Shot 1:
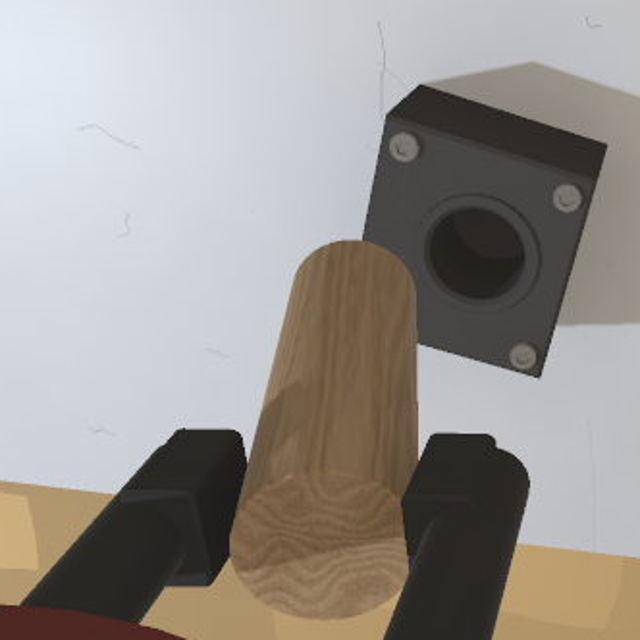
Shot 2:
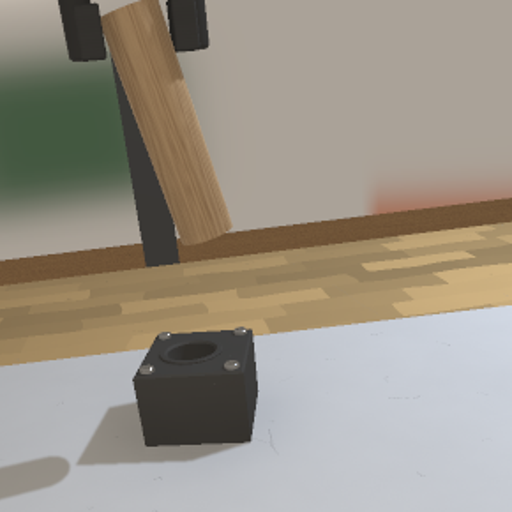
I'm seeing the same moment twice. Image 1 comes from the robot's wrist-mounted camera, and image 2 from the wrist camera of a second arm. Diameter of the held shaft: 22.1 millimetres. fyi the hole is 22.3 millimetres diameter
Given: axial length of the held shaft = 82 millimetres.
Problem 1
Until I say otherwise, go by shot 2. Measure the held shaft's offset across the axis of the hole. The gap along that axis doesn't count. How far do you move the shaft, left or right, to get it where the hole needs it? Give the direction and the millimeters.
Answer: 13.6 mm left
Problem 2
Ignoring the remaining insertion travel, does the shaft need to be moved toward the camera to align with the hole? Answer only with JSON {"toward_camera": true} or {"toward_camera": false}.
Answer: {"toward_camera": false}
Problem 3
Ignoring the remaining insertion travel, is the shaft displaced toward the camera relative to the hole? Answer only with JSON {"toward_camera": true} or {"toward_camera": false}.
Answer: {"toward_camera": true}
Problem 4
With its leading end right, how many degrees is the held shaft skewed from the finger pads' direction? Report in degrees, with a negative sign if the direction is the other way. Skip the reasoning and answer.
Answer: 13
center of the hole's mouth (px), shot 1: (476, 256)
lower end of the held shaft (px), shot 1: (354, 296)
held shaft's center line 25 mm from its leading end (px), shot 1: (348, 352)
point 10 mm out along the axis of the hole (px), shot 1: (468, 271)
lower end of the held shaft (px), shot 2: (207, 234)
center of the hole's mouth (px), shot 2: (190, 349)
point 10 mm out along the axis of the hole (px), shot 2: (187, 329)
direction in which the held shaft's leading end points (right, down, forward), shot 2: [0.31, 0.82, 0.48]
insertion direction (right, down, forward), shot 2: [0.09, 0.88, 0.47]
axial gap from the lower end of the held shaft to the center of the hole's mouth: 52.7 mm
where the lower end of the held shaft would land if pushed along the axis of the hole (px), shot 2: (221, 353)
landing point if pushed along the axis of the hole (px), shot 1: (418, 211)
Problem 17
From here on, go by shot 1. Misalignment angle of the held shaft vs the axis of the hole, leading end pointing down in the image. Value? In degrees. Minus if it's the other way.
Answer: -1
